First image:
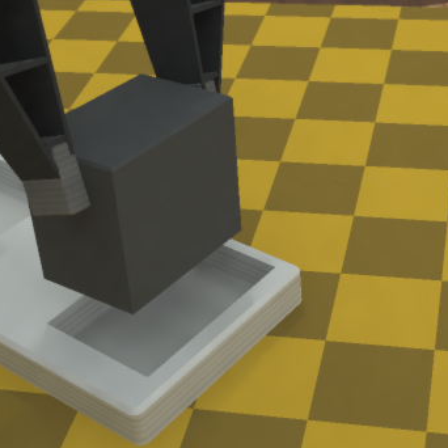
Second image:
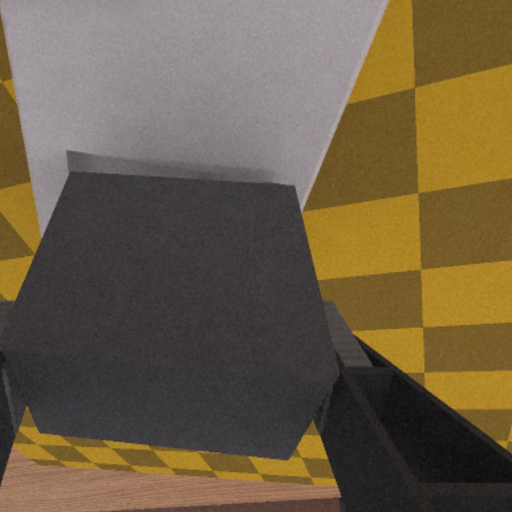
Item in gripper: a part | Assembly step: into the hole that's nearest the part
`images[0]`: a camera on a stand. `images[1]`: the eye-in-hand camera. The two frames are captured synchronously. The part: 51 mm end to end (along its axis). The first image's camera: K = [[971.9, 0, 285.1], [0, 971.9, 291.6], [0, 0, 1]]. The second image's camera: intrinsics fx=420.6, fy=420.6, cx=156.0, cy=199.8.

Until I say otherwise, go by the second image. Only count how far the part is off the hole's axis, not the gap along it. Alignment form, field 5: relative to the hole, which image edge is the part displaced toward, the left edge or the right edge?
Right edge

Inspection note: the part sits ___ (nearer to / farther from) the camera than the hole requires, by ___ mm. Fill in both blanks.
Nearer to, 9.2 mm

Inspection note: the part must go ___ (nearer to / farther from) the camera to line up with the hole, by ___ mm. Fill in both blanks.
Farther from, 9.2 mm

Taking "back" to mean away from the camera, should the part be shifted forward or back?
back

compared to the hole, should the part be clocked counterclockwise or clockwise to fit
clockwise

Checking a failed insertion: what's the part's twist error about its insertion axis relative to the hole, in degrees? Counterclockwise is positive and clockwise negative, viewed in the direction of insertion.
4°

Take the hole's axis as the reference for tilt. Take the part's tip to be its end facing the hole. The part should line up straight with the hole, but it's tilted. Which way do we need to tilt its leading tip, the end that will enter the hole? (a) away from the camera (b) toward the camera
b

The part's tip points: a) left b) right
a
